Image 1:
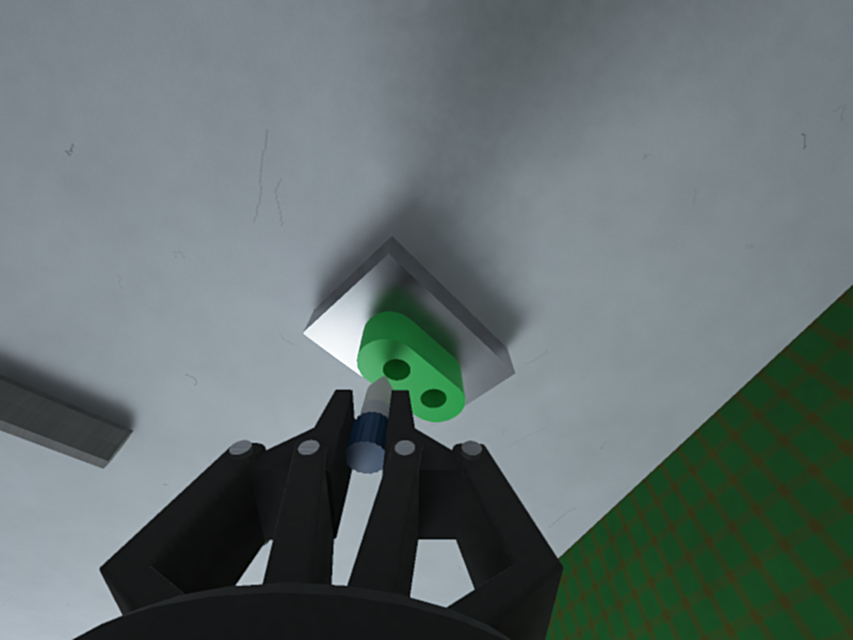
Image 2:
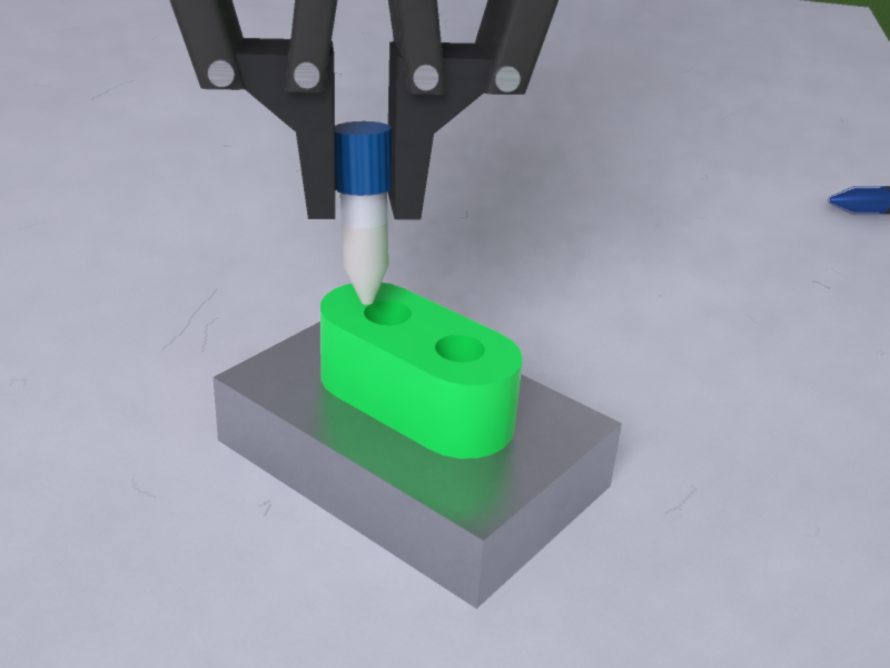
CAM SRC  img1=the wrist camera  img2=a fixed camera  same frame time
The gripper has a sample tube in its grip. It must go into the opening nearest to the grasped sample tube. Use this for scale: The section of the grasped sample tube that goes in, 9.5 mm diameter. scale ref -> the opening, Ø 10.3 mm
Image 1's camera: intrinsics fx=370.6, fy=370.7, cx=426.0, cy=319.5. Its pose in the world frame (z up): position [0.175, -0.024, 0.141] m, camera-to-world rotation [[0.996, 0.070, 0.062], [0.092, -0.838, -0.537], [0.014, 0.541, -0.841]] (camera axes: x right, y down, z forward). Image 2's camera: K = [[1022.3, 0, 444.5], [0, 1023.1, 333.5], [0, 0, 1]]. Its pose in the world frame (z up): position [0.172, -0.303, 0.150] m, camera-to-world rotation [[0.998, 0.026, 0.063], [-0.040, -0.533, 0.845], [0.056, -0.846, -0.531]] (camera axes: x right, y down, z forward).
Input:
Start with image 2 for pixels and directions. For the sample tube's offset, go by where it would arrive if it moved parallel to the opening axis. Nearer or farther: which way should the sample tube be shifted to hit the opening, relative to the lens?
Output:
Farther

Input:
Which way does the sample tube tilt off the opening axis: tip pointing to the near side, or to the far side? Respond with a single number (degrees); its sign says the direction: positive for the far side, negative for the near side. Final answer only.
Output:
-7

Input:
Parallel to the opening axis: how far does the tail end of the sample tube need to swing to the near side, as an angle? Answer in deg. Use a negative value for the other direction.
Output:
7

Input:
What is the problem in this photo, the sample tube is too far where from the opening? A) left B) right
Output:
A

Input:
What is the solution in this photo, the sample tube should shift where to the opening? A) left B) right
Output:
B

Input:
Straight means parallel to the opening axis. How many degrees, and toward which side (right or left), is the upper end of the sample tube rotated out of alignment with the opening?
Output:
3° to the left
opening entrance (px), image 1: [396, 370]
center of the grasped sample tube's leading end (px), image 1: [383, 378]
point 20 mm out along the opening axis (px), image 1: [393, 410]
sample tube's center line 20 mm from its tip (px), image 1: [375, 415]
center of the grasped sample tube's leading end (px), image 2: [367, 302]
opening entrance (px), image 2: [387, 312]
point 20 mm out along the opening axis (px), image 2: [390, 229]
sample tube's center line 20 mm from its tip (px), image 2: [364, 212]
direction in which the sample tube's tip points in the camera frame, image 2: [0.00, 0.91, 0.42]
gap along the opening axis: 3.4 mm
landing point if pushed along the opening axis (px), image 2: [367, 316]
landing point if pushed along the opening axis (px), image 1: [384, 372]

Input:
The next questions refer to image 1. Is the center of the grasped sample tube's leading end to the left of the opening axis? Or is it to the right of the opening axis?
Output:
left

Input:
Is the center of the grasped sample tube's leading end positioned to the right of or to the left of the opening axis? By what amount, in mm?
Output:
4.3 mm left
